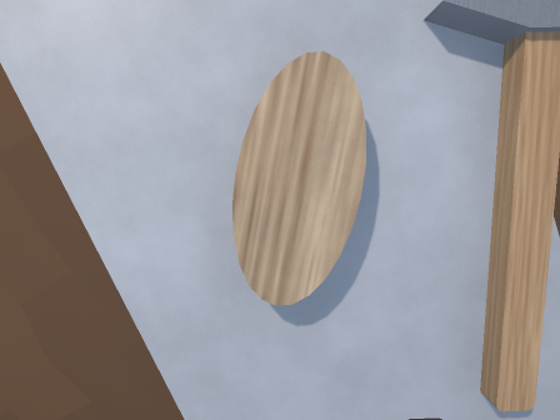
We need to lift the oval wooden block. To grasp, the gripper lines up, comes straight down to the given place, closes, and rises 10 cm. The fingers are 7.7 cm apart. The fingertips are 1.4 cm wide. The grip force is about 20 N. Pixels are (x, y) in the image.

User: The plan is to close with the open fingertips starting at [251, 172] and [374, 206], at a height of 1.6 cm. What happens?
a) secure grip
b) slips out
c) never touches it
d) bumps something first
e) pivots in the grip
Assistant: d
